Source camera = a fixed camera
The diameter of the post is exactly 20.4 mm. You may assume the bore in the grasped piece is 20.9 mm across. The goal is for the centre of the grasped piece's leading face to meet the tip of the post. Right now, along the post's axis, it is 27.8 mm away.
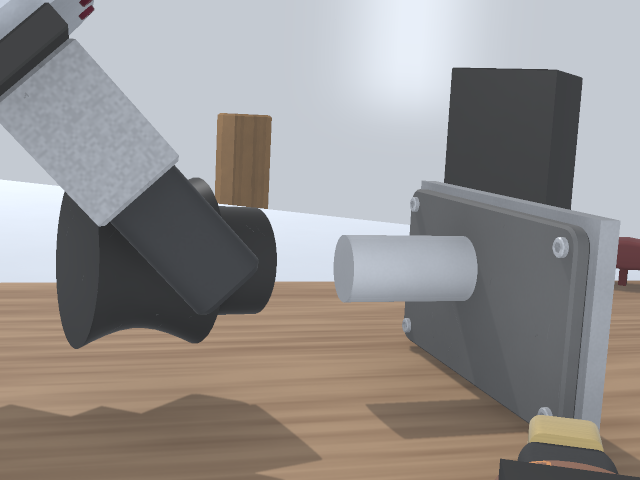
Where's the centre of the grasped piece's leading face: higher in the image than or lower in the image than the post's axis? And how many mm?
higher, 2.3 mm

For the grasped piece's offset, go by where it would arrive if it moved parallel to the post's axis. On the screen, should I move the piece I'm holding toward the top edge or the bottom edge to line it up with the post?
bottom

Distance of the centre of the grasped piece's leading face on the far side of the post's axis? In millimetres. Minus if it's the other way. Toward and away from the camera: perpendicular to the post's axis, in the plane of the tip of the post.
-0.9

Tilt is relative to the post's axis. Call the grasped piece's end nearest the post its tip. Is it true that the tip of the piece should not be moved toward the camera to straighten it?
No

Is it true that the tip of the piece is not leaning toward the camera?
Yes

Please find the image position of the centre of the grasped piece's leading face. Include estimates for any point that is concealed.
[253, 260]

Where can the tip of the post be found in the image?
[343, 268]

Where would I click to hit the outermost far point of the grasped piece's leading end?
[232, 260]

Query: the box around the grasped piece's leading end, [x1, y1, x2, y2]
[232, 207, 277, 313]

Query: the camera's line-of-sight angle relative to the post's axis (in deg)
72°

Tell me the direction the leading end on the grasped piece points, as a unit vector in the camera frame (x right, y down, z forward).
[0.87, 0.02, 0.49]

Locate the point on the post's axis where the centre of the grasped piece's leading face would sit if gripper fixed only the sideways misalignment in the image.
[253, 268]

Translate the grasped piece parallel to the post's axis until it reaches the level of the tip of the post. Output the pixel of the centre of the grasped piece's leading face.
[344, 260]
